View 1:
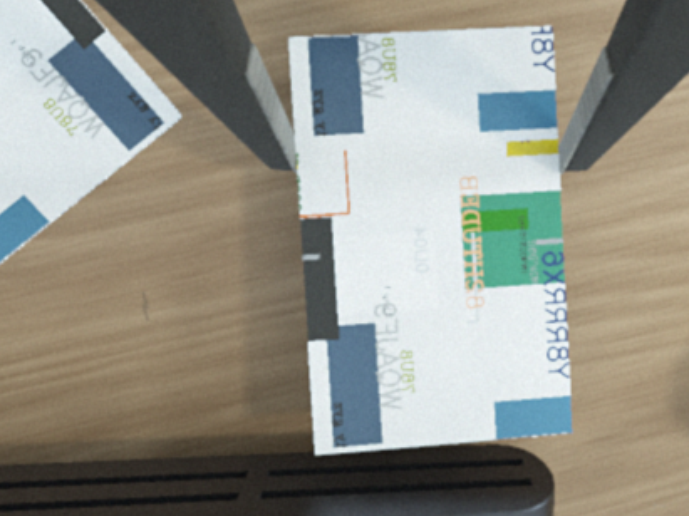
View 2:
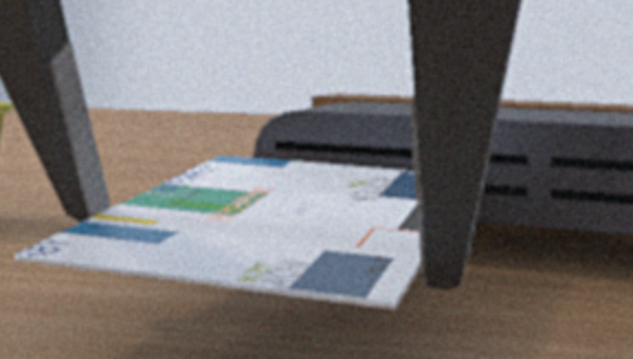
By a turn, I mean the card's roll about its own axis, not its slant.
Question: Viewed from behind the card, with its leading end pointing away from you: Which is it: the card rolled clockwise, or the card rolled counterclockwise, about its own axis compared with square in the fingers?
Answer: counterclockwise

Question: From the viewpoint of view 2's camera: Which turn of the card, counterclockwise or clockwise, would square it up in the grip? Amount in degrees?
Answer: clockwise, 2.7°

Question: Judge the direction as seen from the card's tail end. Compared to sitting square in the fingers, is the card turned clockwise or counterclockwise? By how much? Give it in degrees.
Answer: counterclockwise, 2.7°

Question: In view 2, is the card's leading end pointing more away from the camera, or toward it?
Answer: away
